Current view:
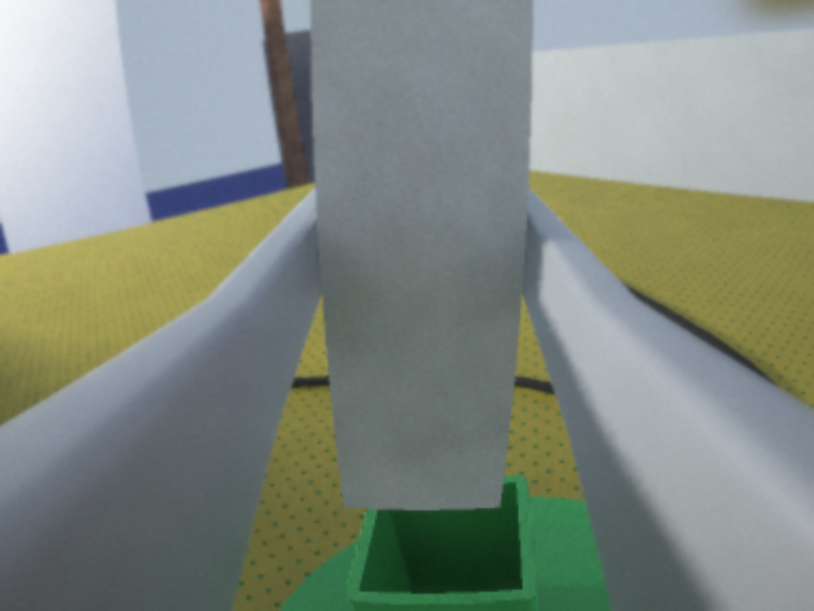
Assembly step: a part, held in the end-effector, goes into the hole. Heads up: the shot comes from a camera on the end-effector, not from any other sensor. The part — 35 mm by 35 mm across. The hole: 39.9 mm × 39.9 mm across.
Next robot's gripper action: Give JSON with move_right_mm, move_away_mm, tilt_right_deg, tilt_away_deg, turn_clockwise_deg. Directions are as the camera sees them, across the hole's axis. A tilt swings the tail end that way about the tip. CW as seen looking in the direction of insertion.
{"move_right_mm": 1.6, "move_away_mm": -6.1, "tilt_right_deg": -8, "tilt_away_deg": 3, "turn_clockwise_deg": 5}

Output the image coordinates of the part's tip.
(421, 459)

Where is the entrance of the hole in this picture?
(444, 536)

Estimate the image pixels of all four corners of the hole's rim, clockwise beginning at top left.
(382, 488), (516, 482), (522, 589), (358, 591)

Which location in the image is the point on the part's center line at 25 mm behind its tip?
(421, 385)

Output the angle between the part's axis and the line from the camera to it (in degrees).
45

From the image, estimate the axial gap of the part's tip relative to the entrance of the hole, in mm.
26.7

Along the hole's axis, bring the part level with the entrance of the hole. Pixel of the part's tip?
(435, 521)
